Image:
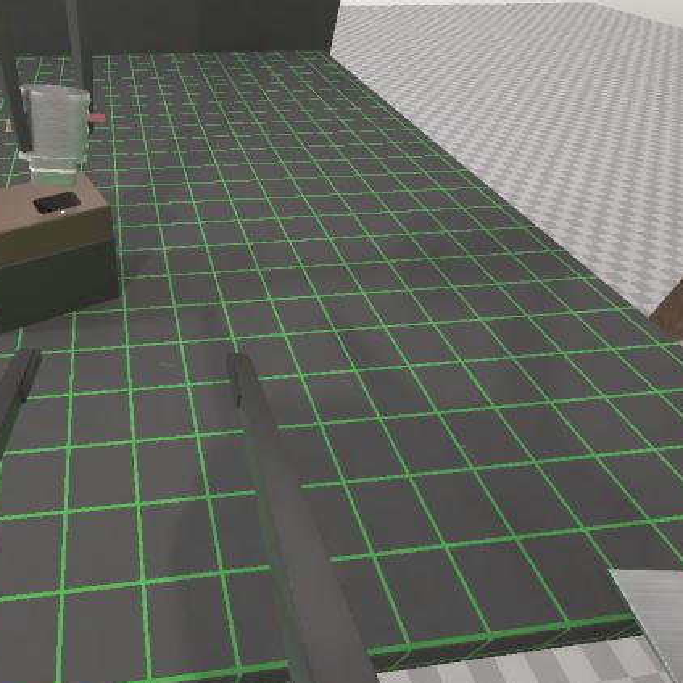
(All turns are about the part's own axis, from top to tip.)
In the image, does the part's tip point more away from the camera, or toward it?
Away
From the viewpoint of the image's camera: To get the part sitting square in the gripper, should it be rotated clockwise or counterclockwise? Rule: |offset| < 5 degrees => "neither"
Counterclockwise
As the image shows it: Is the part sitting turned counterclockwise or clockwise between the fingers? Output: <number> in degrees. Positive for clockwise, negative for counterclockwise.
26
